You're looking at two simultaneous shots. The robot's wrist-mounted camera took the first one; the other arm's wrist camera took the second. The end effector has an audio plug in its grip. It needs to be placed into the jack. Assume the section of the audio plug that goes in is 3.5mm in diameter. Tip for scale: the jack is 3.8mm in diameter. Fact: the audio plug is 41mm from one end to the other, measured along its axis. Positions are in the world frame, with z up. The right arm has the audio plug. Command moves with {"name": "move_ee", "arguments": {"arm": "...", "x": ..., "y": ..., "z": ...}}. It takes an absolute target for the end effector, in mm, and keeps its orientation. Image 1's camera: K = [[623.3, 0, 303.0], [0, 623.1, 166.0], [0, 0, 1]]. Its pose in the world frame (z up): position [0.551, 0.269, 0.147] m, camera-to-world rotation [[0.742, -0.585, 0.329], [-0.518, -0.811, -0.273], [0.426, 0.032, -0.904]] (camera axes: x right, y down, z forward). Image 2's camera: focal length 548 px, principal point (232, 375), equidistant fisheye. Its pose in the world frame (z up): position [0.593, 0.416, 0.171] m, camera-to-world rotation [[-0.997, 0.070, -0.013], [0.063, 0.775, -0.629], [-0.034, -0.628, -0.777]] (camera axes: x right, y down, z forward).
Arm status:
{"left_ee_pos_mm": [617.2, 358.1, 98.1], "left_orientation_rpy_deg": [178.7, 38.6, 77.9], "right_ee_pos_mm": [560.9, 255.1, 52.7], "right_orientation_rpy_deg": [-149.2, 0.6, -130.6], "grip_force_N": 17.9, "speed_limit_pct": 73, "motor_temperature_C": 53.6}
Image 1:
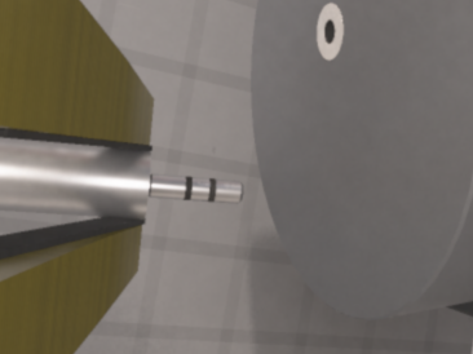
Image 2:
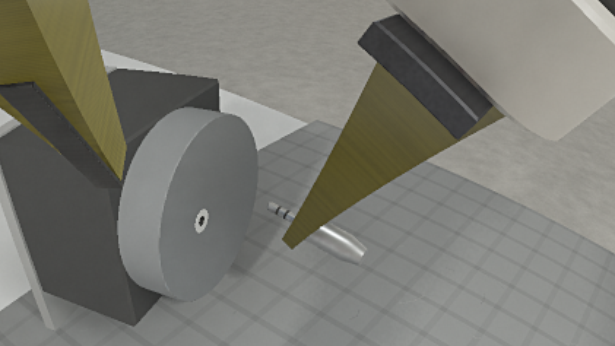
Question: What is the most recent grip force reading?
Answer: 17.9 N
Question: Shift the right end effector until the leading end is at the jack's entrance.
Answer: {"name": "move_ee", "arguments": {"arm": "right", "x": 585.7, "y": 267.8, "z": 56.3}}
